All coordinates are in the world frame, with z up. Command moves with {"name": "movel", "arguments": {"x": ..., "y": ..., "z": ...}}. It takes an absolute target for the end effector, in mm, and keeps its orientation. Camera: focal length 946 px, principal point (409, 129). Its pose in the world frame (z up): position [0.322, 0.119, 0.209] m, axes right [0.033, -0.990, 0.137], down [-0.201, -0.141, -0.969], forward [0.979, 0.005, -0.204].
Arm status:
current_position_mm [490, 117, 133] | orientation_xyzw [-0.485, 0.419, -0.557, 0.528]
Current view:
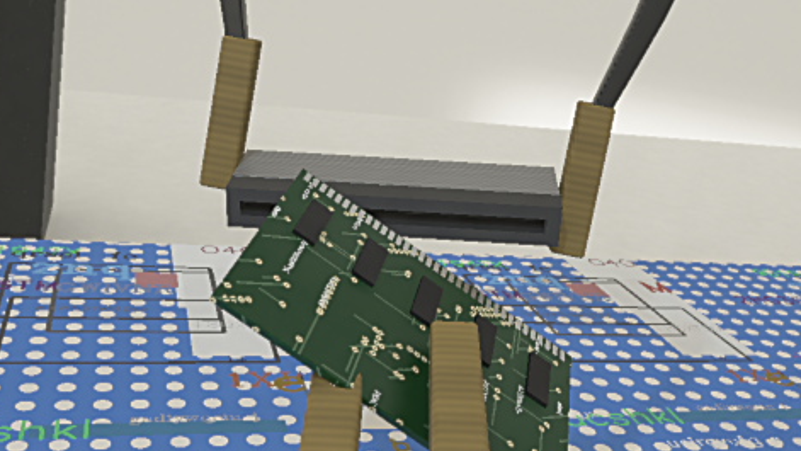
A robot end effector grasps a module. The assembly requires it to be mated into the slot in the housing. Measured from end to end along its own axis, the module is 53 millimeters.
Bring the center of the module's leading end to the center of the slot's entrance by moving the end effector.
{"name": "movel", "arguments": {"x": 513, "y": 128, "z": 135}}
